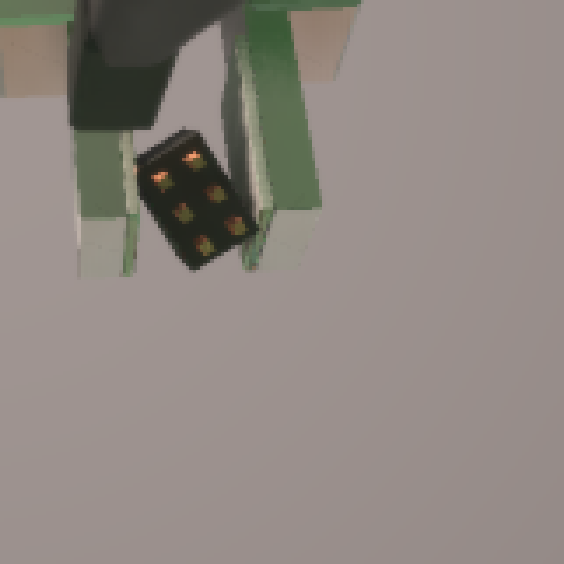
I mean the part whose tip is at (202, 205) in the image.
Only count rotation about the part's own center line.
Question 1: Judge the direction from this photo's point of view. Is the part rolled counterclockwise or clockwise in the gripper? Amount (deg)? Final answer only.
Counterclockwise, 29 degrees
